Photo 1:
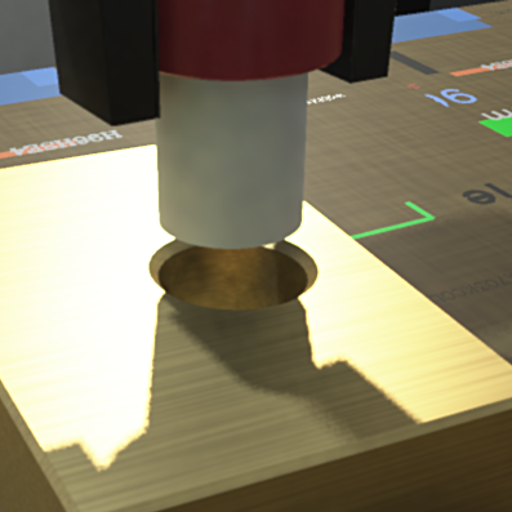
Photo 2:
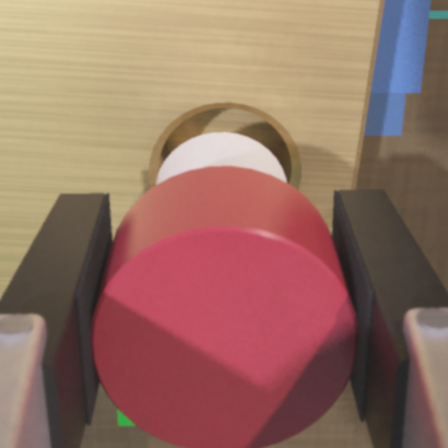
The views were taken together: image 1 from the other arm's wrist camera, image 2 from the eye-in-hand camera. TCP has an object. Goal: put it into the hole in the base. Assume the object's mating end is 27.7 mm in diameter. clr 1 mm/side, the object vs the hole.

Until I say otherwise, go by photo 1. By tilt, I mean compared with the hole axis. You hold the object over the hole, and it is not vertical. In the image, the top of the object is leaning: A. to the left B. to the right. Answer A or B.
A
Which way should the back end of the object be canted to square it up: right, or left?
It should be canted right.
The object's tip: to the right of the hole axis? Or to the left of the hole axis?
Left
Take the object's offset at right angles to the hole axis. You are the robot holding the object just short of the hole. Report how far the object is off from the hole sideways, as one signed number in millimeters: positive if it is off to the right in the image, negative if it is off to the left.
-0.9 mm
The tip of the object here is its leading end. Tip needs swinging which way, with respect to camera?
Away from the camera.
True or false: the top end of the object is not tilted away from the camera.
False
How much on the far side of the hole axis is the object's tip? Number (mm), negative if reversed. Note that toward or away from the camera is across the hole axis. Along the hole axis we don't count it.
-0.4
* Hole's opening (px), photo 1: (233, 267)
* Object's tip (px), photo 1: (230, 218)
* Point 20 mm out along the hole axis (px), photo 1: (236, 172)
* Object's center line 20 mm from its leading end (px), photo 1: (230, 116)
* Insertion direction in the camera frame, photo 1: [-0.03, 0.84, 0.55]
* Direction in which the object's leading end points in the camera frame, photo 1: [0.00, 0.86, 0.51]
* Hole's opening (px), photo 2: (225, 174)
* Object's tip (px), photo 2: (221, 195)
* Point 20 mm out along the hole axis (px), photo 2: (226, 217)
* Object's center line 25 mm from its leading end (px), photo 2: (222, 250)
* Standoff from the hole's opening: 10.6 mm
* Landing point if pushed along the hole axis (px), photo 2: (220, 173)
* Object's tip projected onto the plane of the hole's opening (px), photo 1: (228, 267)
